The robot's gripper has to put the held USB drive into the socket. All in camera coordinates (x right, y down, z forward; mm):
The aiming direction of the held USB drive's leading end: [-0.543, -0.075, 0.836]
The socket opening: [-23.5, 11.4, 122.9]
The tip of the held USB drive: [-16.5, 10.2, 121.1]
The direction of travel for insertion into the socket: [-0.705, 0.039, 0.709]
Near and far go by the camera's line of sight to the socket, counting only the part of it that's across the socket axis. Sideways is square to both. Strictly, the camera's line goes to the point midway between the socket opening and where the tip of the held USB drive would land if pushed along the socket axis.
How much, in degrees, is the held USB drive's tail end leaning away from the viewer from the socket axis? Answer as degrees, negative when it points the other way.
-11.2
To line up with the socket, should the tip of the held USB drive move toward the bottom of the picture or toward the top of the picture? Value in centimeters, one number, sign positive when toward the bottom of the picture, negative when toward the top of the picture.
+0.13
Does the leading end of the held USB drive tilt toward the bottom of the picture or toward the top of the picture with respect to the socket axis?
Up
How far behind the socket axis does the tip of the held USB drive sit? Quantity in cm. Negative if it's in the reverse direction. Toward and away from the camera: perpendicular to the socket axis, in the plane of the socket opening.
+0.36
